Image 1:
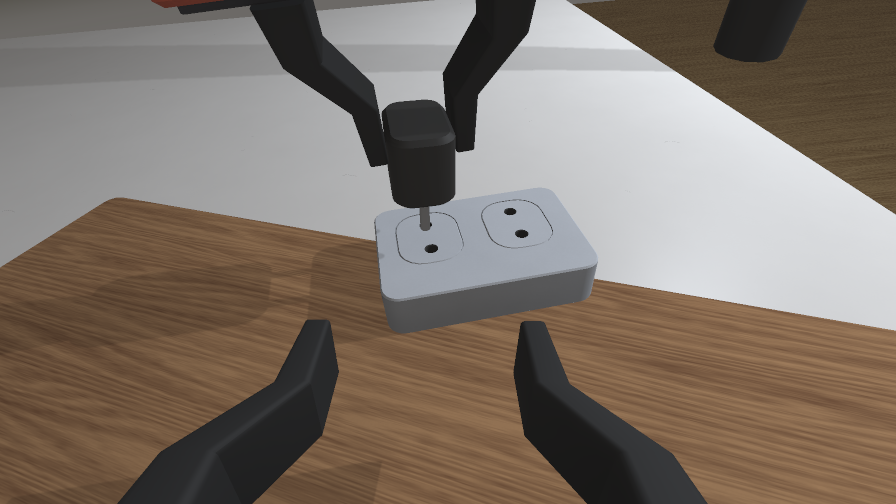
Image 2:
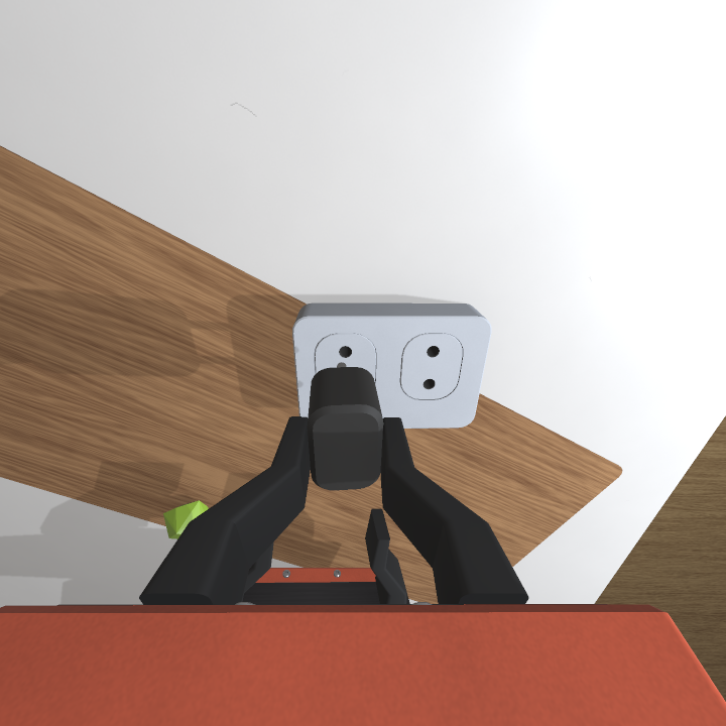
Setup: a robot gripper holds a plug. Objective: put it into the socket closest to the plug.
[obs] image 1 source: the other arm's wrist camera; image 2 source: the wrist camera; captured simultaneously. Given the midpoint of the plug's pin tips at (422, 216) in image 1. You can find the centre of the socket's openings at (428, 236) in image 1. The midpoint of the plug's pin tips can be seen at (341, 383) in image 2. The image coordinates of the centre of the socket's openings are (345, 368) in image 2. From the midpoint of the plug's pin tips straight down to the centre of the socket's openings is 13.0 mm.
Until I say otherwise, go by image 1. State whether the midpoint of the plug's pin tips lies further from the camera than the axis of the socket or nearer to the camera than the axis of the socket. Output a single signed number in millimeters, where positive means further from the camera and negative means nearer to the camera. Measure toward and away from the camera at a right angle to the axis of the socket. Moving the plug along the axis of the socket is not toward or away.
-1.0
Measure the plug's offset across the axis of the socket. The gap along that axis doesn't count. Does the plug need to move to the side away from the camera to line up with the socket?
Yes
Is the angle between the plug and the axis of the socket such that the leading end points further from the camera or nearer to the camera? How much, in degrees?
Further, 1 degree
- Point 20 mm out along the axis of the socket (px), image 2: (345, 389)
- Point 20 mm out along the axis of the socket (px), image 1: (424, 202)
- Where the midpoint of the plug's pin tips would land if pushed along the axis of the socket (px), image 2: (342, 370)
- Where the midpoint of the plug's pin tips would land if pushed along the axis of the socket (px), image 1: (425, 238)
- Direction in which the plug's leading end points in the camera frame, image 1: [0.01, 0.75, 0.67]
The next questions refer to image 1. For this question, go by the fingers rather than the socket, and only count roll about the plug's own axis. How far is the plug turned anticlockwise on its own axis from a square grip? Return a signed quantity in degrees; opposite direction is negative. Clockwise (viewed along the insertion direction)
0
